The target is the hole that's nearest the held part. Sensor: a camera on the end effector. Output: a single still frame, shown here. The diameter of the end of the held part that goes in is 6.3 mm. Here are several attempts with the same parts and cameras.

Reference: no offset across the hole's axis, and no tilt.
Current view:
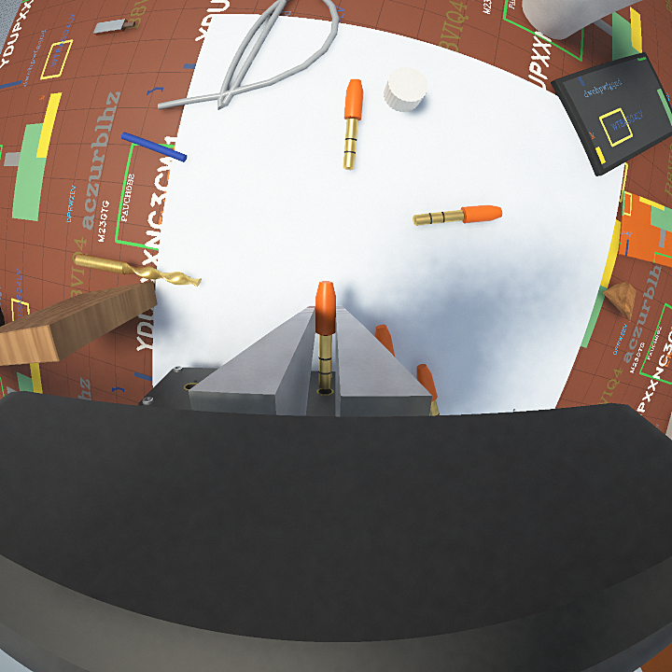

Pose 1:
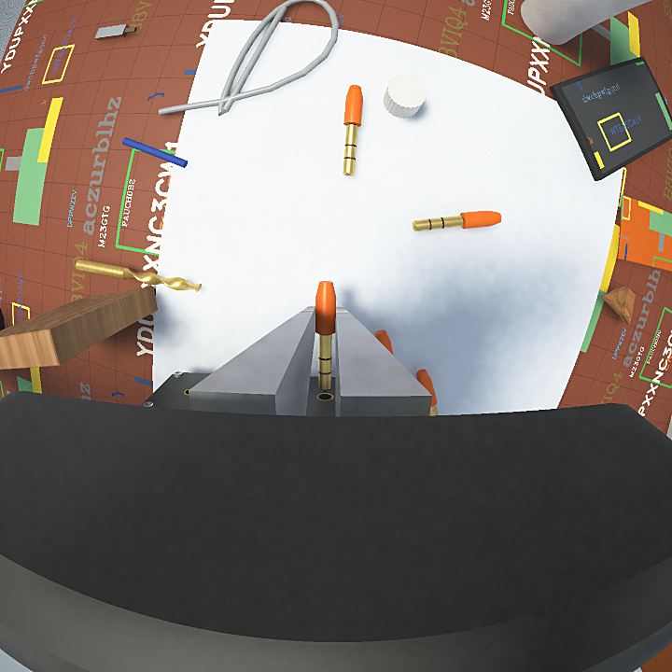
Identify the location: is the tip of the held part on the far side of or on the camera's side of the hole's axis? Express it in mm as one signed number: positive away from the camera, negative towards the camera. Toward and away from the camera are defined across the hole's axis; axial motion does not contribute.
0
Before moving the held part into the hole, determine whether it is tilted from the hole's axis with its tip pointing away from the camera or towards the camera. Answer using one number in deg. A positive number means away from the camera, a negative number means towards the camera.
0.0
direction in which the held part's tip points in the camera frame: [-0.02, 0.95, 0.30]

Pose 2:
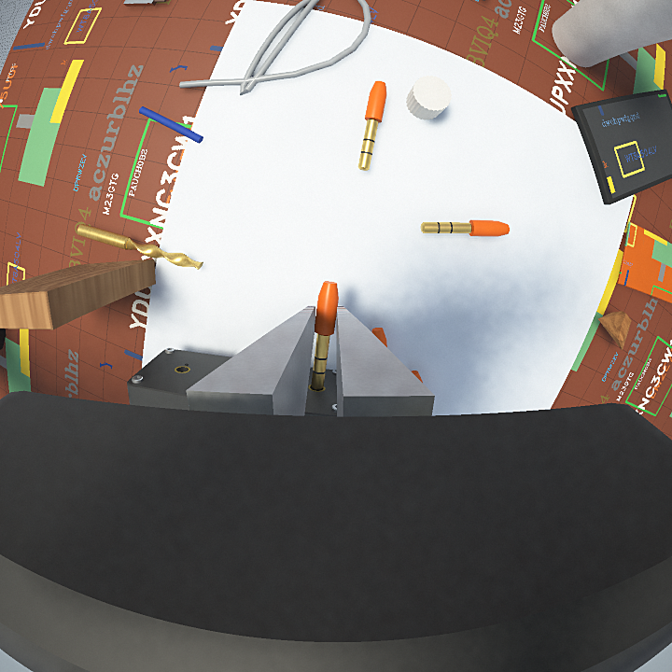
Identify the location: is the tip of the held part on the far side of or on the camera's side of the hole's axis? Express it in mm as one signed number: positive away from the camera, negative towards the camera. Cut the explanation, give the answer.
0
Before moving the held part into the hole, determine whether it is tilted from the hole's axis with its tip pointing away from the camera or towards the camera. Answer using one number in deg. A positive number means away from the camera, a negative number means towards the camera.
+0.2
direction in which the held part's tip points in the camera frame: [-0.13, 0.94, 0.32]
